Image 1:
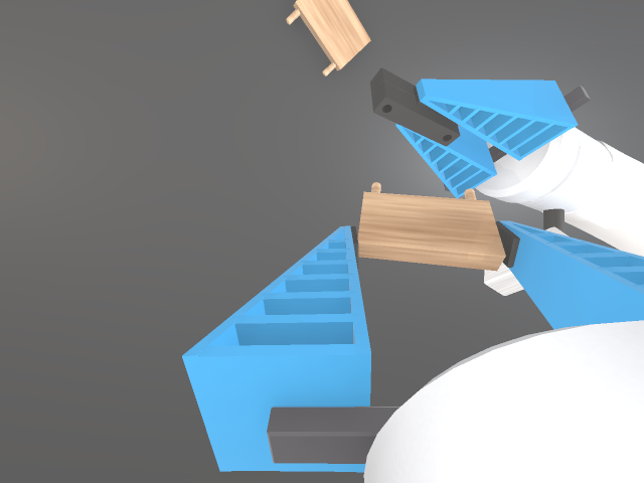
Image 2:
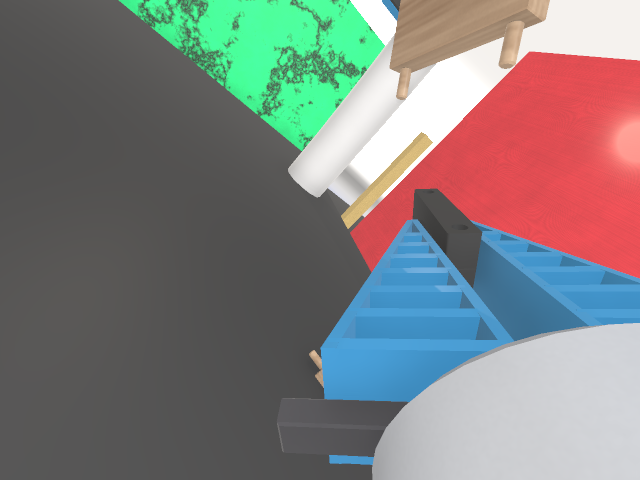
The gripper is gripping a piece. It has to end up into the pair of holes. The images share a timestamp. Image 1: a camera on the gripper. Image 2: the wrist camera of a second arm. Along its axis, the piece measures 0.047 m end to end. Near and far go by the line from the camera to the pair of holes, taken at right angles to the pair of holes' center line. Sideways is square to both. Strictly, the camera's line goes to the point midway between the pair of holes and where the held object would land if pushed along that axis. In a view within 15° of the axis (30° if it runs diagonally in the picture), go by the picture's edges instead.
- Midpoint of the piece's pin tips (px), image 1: [421, 188]
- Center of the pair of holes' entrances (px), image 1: [418, 124]
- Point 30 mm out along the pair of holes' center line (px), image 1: [426, 165]
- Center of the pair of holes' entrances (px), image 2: [441, 206]
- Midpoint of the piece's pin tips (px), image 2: [444, 85]
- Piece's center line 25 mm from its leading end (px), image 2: [458, 12]
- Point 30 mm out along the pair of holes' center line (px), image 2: [449, 129]
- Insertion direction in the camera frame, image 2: [0.06, 0.92, 0.40]
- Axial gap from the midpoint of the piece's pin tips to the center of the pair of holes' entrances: 45.2 mm
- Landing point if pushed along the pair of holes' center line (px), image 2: [433, 203]
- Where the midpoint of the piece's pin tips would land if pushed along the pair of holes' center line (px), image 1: [410, 124]
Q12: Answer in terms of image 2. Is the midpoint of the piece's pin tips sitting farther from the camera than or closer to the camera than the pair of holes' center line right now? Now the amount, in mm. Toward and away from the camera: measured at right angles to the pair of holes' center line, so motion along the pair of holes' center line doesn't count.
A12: Farther, 3.5 mm
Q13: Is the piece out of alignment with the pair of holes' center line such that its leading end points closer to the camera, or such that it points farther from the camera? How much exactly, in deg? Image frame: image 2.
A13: Closer, 19.6°
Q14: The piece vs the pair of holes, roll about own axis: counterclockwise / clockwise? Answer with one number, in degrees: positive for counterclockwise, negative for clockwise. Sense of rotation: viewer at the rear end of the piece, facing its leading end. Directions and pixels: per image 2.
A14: 32.1
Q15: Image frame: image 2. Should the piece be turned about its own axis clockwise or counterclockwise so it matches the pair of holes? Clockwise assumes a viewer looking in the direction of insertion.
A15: Clockwise
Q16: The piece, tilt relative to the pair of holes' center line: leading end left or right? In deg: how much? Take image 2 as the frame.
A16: Left, 5.3°
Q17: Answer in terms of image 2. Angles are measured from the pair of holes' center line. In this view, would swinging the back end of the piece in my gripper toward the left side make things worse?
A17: No
